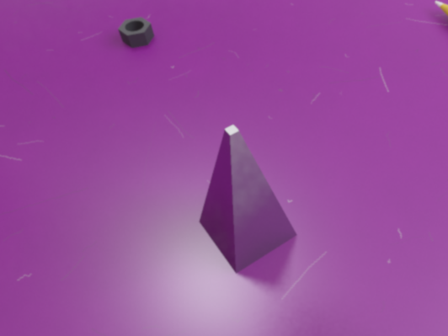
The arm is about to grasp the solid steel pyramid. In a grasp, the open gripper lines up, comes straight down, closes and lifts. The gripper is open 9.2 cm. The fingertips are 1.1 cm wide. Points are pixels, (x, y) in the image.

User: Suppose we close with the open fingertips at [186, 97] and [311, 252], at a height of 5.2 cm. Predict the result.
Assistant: It's held firmly, and lifts cleanly.
